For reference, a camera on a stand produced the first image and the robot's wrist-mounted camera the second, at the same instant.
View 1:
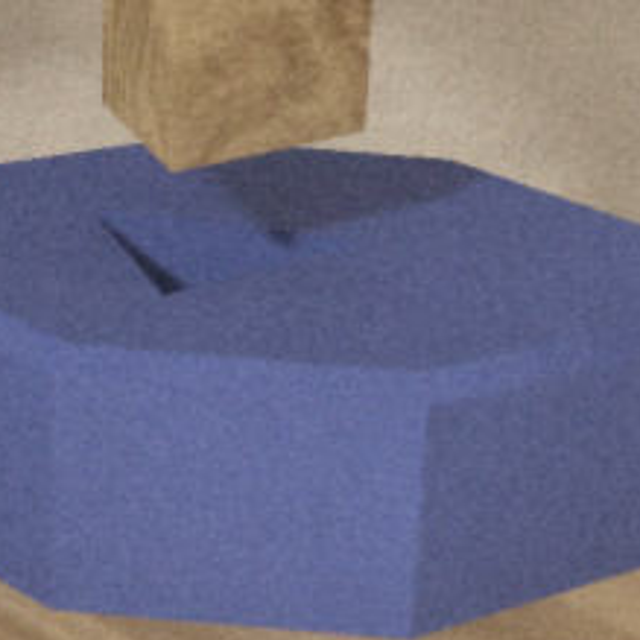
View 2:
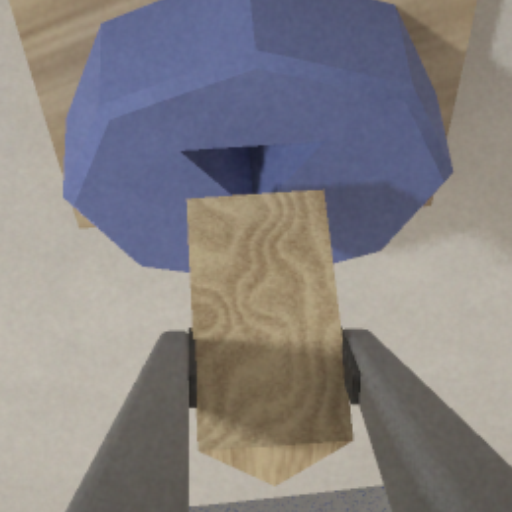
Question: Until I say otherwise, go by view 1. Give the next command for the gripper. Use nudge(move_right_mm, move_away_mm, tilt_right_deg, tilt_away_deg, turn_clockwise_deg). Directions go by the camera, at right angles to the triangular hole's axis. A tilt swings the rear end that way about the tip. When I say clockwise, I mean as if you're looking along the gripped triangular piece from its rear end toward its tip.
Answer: nudge(-0.1, 0.1, 0, 0, 0)
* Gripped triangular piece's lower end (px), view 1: (213, 134)
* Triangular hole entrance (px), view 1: (208, 246)
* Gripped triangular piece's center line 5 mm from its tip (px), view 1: (215, 69)
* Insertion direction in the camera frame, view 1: [-0.07, 0.90, 0.43]
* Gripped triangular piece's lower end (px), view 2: (255, 215)
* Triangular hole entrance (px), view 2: (252, 170)
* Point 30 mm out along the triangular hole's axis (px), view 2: (265, 331)
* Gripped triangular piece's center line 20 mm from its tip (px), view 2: (265, 325)
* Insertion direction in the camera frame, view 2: [-0.04, -0.89, 0.45]
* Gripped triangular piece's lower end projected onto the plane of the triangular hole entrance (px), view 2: (252, 170)
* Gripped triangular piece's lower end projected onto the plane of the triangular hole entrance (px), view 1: (209, 247)
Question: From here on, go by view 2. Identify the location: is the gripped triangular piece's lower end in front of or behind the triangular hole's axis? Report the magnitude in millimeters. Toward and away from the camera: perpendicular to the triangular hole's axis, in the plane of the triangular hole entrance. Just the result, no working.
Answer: 0.0 mm
